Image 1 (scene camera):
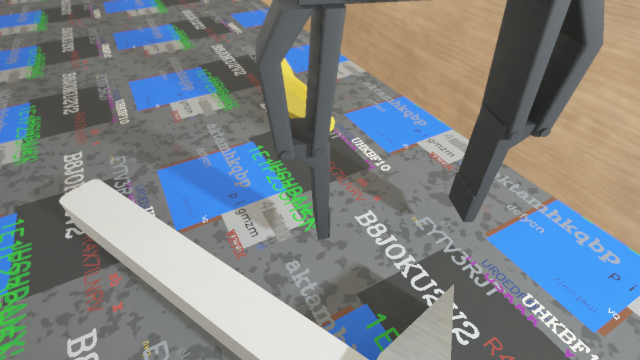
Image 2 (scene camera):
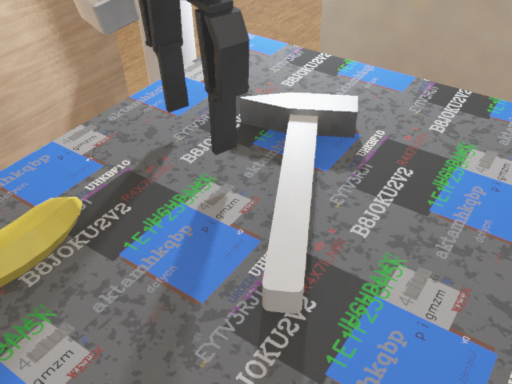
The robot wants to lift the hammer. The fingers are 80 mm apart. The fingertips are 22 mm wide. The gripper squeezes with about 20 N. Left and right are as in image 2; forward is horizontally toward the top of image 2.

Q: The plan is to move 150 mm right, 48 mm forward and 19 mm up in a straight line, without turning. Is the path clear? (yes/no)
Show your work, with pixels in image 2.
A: Path of the gripper's tip: [199, 127] to [357, 81]
Height above the table: 21 mm to 40 mm
Nothing is in the way.
Answer: yes
